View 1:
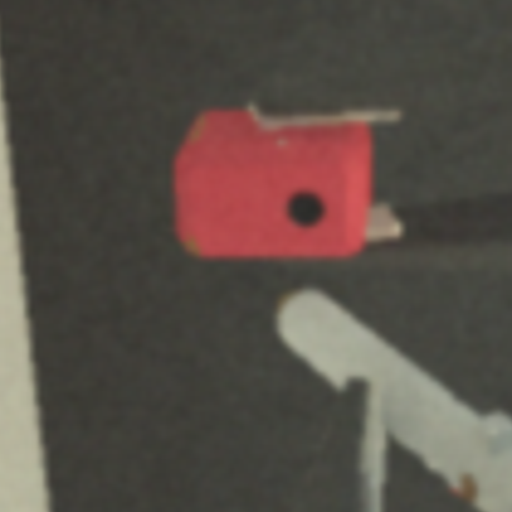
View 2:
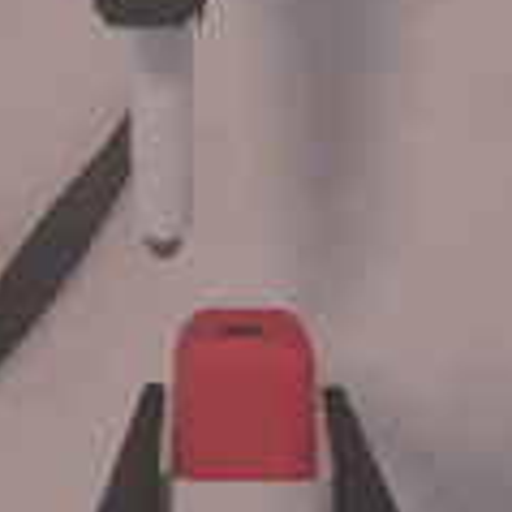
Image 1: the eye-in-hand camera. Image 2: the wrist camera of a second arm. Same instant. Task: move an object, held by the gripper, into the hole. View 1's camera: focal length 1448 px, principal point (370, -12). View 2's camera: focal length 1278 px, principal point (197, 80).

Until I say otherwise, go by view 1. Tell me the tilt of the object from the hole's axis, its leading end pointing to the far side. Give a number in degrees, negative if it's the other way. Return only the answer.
9.8

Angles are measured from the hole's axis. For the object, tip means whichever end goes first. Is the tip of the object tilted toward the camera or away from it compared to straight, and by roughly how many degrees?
Away from the camera, 9.8°

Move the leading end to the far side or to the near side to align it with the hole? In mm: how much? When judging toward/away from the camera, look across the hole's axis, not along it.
near side, 10 mm

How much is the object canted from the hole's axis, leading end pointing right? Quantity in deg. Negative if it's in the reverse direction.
-30.8
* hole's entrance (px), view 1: (305, 209)
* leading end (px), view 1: (287, 304)
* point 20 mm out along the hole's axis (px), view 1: (290, 271)
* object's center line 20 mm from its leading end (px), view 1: (361, 364)
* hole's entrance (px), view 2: (241, 331)
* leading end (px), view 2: (164, 251)
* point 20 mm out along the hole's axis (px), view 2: (241, 168)
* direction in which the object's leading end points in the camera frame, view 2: [-0.01, 0.85, 0.53]
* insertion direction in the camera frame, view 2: [0.00, 1.00, 0.00]
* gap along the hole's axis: 10 mm
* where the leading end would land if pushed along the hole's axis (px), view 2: (163, 328)
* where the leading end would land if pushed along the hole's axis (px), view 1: (294, 273)
